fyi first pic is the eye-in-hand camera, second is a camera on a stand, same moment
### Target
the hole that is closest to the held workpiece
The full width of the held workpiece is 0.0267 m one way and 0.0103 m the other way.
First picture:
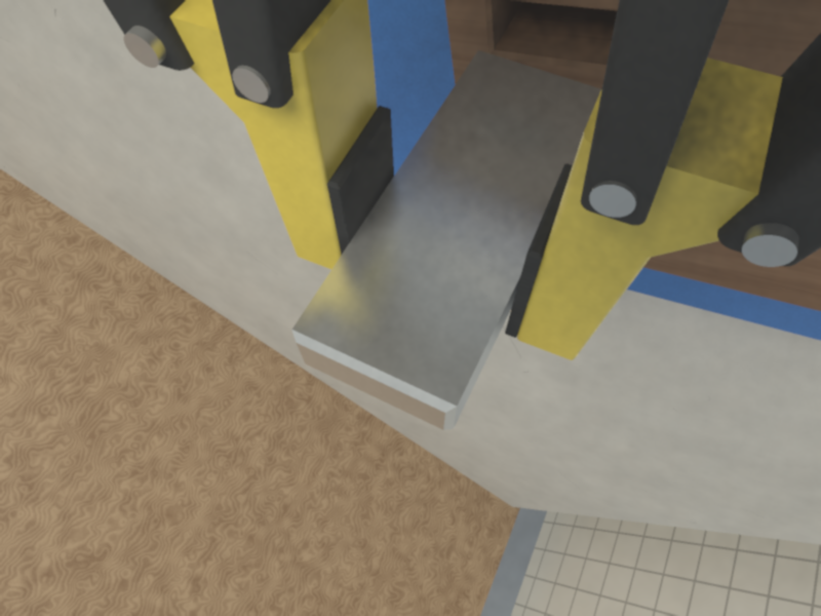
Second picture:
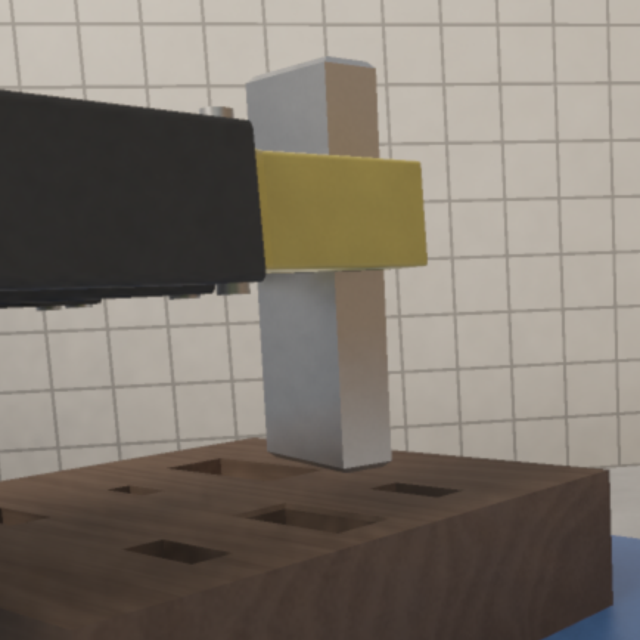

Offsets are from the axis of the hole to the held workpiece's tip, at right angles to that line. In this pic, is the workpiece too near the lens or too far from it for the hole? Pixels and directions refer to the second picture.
Too far
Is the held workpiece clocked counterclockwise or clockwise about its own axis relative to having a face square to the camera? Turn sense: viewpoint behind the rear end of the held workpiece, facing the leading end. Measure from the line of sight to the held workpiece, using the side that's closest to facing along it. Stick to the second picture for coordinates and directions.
counterclockwise
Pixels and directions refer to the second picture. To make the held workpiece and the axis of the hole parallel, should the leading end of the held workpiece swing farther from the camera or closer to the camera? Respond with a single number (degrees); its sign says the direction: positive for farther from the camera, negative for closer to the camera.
-1
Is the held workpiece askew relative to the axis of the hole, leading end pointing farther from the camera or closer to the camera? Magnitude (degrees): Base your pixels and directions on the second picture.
1° farther
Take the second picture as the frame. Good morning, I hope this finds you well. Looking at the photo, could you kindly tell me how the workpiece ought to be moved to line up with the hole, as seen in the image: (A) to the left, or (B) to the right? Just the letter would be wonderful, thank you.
A
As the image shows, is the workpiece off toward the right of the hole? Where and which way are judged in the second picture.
Yes
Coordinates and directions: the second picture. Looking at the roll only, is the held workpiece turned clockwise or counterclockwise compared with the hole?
clockwise
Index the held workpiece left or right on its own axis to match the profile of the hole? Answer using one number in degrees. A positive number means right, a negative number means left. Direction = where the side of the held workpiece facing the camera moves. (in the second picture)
10
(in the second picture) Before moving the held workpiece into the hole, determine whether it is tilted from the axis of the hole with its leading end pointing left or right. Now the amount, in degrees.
1° left
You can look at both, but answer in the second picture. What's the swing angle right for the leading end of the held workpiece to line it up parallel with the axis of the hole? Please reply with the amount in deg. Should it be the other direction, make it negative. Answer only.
1
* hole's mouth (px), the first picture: (556, 35)
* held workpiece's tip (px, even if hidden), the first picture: (540, 88)
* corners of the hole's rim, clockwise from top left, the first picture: (489, 0), (631, 15), (623, 70), (492, 52)
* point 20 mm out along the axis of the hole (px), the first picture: (521, 99)
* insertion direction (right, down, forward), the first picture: [0.42, -0.80, 0.43]
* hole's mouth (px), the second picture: (309, 517)
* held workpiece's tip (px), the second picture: (327, 461)
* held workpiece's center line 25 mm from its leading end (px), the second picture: (321, 328)
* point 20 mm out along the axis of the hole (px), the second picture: (302, 409)
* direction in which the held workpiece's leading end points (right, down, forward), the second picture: [0.02, 0.99, 0.17]
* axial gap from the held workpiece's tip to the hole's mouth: 9.5 mm
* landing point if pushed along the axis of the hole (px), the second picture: (331, 511)
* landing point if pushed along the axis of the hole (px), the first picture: (555, 59)
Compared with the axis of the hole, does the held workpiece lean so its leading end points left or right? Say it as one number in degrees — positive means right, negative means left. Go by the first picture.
1
